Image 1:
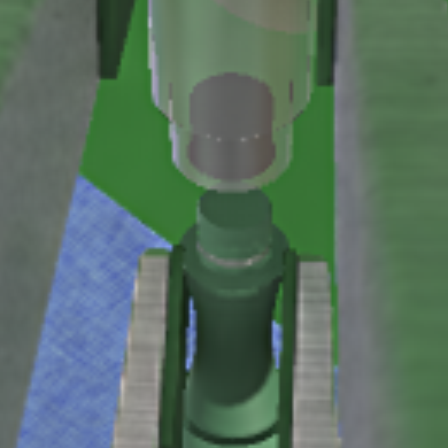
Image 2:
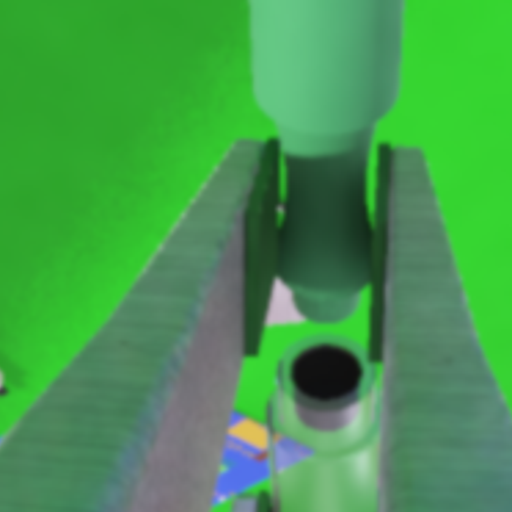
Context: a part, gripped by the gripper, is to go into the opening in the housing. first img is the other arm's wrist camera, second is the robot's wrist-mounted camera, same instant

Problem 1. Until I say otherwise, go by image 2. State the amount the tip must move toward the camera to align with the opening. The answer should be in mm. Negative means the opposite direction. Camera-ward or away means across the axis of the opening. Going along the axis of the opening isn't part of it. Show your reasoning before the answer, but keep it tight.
Image 2: tip at (326,299), opening at (326,371)
Image 1: tip at (234,205), opening at (231,150)
Let g be the gap along the axis, d the offset away from image 2's camera, and s the offset to the right in image 2
s ≈ 0.0 mm
In image 2 it looks 7.2 mm out along the axis: 0.62 g + 0.79 d = 7.2
In image 1 it looks 5.0 mm out along the axis: 0.74 g - 0.67 d - 0.08 s = 5.0
Solving: g = 8.8 mm, d = 2.2 mm
So: 2.2
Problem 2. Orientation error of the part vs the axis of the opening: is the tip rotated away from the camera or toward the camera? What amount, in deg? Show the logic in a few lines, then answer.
If it were straight, the part would be seen about 41° from end-on
It's seen about 41° from end-on
Its rear end leans 41 - 41 = 0°
So: 0°
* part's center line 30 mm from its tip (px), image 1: (233,412)
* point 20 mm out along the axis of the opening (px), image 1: (232,306)
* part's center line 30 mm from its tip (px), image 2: (326,65)
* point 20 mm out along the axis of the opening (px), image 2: (325,237)
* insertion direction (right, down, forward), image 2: [-0.03, 0.76, 0.65]
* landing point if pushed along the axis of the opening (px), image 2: (326,354)
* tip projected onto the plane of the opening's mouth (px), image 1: (234,133)
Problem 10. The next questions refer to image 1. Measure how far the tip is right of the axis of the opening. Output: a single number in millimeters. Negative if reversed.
0.2
